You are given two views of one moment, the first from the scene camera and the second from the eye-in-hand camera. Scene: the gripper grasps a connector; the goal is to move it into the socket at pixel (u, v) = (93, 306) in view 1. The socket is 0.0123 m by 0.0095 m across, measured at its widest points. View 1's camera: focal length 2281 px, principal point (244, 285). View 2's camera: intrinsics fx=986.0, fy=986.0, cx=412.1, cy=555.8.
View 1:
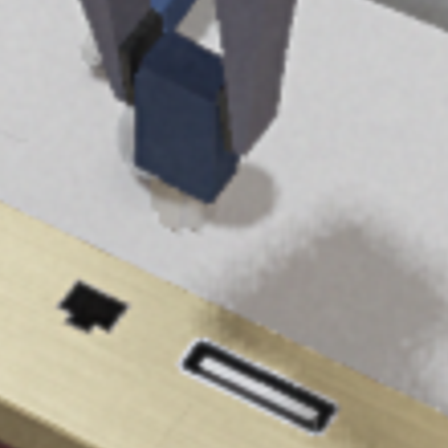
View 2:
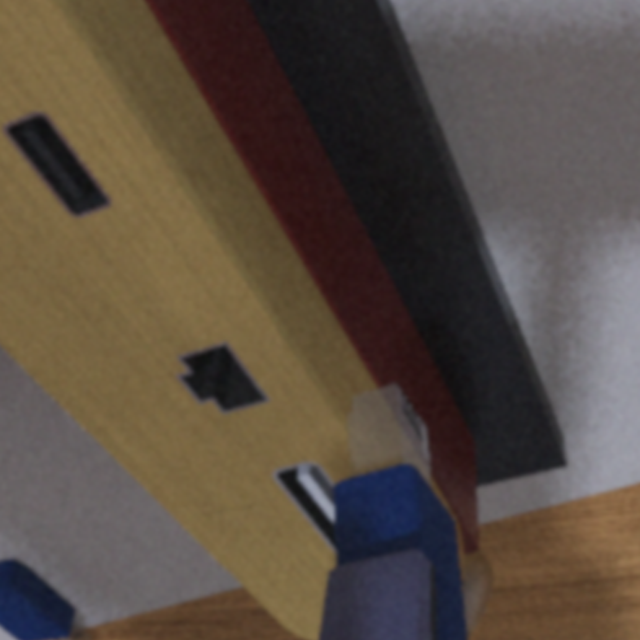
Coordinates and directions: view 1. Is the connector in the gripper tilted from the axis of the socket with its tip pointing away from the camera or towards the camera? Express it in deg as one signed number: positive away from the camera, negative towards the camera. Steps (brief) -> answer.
Tip at (183, 210)
30 mm back along its center line: (188, 120)
If it were straight, that would be at (169, 116)
The difference has a component of 6.9 px towards the camera
At about 4.13 px/mm, that's 6.9 / 4.13 = 1.7 mm
Its tail end leans asin(1.7 / 30) = 3° that way, so its tip points away from the camera
Answer: 3
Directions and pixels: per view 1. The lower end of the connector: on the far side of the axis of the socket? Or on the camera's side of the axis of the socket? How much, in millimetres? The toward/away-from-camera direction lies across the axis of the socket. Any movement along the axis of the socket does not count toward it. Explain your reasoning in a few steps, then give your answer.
View 1: tip at (183, 210), socket at (93, 306)
View 2: tip at (389, 411), socket at (224, 379)
Let g be the gap along the axis, d the offset away from view 1's camera, and s the offset to the right in view 1
s ≈ 20.9 mm
In view 1 it looks 14.8 mm out along the axis: 0.57 g + 0.82 d - 0.03 s = 14.8
In view 2 it looks 0.4 mm out along the axis: 0.74 g - 0.66 d + 0.15 s = 0.4
Solving: g = 8.1 mm, d = 13.2 mm
Answer: Far side, 13.2 mm
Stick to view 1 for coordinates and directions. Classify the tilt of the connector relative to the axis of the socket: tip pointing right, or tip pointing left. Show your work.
Tip at (183, 210)
30 mm back along its center line: (188, 120)
If it were straight, that would be at (169, 116)
The difference has a component of 17.8 px right
At about 5.31 px/mm, that's 17.8 / 5.31 = 3.4 mm
Its tail end leans asin(3.4 / 30) = 7° that way, so its tip points left
Answer: Left
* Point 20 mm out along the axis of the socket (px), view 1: (81, 247)
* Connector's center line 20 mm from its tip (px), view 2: (398, 534)
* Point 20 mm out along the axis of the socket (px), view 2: (209, 486)
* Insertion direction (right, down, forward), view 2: [0.00, -0.84, 0.55]
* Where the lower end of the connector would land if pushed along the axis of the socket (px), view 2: (390, 369)
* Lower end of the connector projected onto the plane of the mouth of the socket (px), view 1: (186, 234)
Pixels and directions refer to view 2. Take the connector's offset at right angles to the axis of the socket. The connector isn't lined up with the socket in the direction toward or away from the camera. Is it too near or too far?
Too near
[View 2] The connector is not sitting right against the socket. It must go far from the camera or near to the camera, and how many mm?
Far from the camera, by 5.7 mm.
